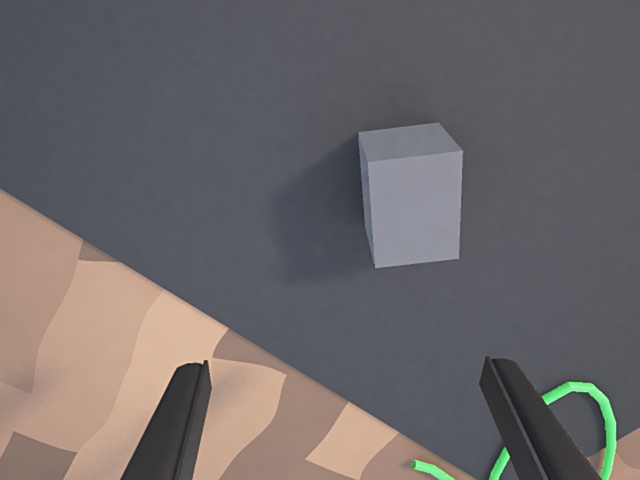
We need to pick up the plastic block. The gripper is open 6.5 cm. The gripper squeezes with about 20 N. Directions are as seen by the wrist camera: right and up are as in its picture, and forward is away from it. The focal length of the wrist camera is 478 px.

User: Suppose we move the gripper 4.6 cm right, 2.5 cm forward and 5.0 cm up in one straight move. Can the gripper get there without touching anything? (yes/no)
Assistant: no
